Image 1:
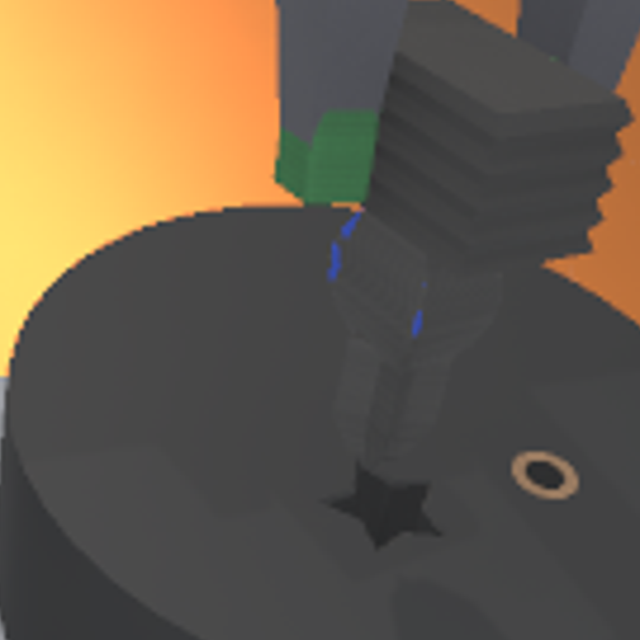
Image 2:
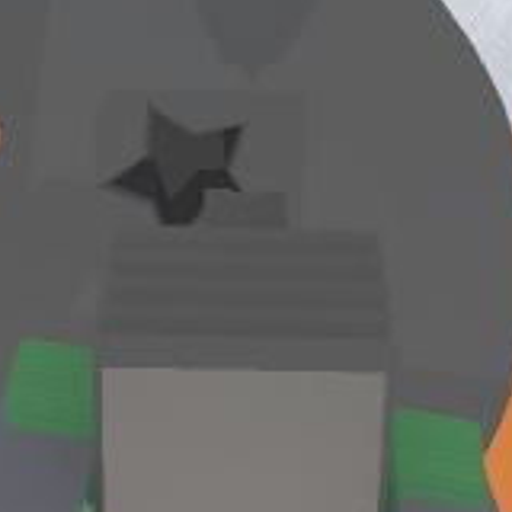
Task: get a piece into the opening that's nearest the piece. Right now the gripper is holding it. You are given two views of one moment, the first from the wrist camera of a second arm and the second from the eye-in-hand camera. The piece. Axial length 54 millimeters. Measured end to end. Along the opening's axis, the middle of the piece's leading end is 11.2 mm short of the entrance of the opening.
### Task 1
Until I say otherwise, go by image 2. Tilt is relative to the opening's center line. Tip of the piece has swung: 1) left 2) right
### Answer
2
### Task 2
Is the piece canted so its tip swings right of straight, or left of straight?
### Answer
Right
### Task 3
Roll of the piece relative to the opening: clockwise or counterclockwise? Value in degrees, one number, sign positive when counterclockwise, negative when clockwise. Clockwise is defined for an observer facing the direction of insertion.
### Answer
10
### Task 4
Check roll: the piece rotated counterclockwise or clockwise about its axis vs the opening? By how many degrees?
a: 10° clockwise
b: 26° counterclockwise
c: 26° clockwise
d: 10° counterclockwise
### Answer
d
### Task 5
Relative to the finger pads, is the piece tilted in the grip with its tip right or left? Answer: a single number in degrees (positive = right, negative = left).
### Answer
-2
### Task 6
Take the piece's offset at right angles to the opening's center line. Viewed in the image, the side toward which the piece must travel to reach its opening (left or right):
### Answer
Left
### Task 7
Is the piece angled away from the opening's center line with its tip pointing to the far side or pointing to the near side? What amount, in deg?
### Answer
Near side, 6°
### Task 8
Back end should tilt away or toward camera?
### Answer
toward
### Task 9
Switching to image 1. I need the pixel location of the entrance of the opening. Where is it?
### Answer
(388, 504)
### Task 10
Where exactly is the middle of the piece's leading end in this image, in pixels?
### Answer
(372, 454)
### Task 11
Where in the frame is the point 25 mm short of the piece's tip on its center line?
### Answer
(414, 282)
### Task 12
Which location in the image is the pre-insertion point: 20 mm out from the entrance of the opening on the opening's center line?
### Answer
(424, 389)
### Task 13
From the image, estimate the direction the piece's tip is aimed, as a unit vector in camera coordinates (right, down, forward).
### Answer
[-0.21, 0.84, 0.51]
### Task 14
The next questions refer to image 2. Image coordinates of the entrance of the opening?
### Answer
(185, 176)
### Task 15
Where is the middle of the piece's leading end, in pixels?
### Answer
(244, 210)
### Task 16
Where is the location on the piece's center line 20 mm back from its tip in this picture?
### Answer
(243, 308)
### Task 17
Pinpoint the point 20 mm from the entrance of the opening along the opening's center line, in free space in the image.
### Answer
(188, 243)
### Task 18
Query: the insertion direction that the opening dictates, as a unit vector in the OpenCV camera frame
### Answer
[-0.12, -0.33, 0.94]
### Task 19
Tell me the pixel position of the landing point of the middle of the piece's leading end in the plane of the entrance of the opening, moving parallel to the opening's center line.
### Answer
(238, 175)
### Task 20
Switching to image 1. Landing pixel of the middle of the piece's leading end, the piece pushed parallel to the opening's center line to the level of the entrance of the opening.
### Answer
(354, 518)
